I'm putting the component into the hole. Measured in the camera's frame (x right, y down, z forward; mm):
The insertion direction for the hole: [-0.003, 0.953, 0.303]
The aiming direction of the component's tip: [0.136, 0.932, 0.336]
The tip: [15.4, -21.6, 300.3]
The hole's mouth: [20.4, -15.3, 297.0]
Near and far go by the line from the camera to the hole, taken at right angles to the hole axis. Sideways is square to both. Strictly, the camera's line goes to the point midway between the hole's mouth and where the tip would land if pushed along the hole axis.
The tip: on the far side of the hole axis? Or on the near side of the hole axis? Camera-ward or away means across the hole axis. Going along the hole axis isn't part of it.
Far side

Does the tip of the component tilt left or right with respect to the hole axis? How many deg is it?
Right, 8°

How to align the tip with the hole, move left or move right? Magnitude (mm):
Right, 5.3 mm

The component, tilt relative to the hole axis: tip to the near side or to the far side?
Far side
